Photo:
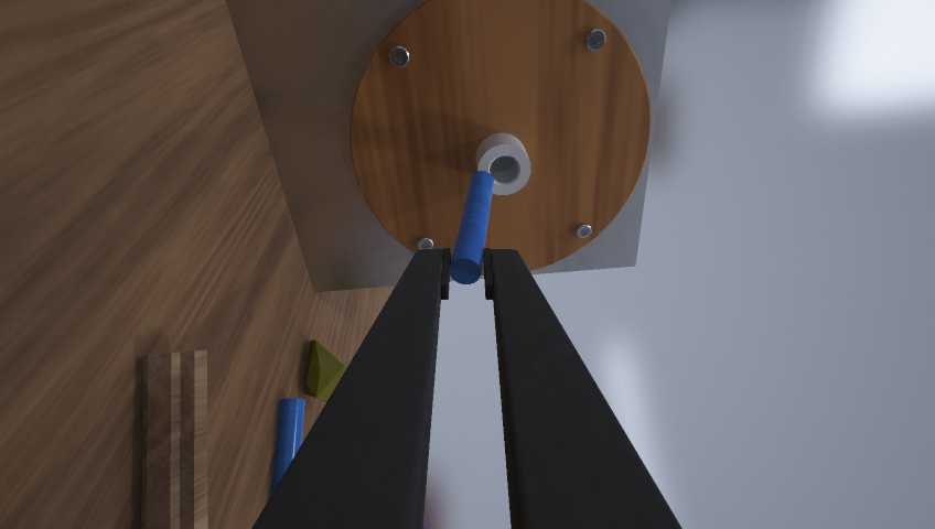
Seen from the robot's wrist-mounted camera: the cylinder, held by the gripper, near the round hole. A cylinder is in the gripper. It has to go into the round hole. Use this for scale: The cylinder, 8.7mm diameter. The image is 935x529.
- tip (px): (482, 181)
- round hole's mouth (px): (504, 170)
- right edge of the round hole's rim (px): (518, 167)
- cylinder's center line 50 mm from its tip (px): (467, 259)
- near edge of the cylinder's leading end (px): (479, 170)
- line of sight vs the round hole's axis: 21.8 deg
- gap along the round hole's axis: 3.9 mm
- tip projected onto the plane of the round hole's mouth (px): (481, 177)
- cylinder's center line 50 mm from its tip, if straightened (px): (493, 251)
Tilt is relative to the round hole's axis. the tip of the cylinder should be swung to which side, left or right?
left
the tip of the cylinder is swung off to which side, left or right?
right
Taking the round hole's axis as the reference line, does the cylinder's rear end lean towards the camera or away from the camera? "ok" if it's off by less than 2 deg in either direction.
ok
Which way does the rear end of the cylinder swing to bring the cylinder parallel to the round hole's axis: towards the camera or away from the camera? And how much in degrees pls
towards, 1.2 deg
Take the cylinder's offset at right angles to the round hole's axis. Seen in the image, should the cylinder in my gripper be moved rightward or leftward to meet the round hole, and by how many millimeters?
Rightward, 8.8 mm
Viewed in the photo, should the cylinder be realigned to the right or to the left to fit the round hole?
Right
